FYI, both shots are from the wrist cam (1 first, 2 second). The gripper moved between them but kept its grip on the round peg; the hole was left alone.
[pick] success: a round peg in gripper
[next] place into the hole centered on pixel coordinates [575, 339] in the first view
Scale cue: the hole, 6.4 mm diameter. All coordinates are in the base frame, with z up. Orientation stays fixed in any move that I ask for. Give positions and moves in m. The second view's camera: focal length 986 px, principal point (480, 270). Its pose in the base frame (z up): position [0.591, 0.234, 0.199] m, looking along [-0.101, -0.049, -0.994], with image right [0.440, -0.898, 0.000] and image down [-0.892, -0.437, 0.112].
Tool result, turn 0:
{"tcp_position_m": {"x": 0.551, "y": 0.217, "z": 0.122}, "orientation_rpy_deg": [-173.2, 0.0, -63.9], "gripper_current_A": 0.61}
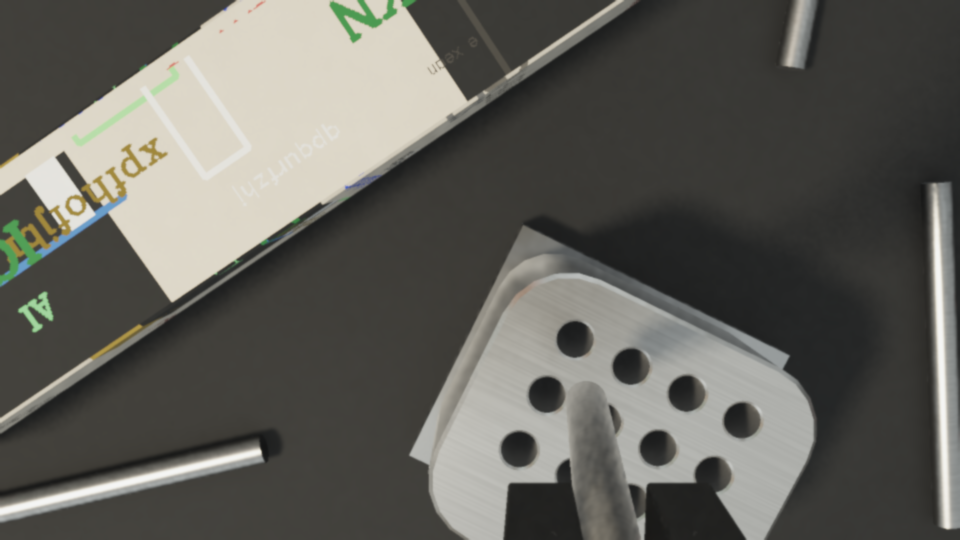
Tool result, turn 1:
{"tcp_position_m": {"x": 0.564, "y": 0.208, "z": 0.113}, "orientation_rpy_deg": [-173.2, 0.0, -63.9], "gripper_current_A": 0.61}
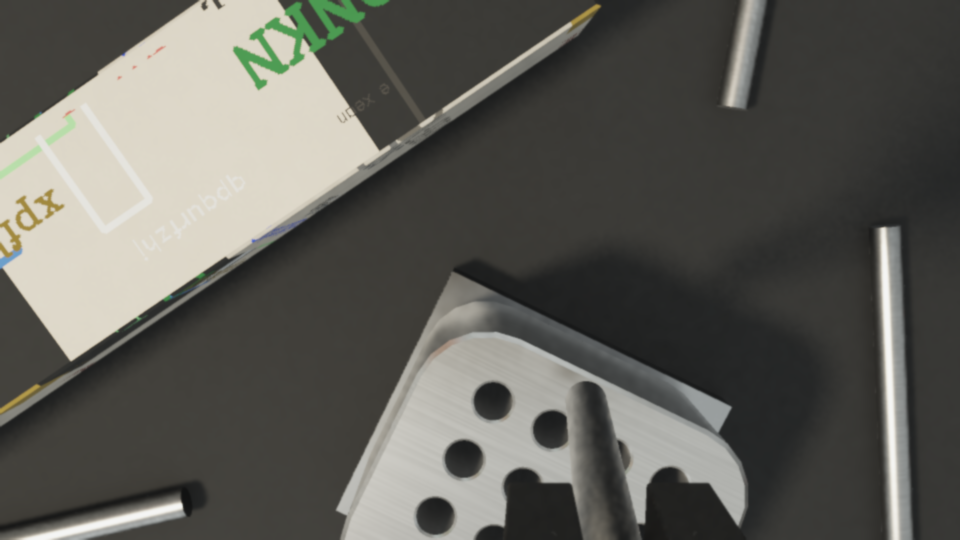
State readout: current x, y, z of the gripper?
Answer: {"x": 0.564, "y": 0.208, "z": 0.113}
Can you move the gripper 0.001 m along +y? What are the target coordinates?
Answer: {"x": 0.564, "y": 0.209, "z": 0.113}
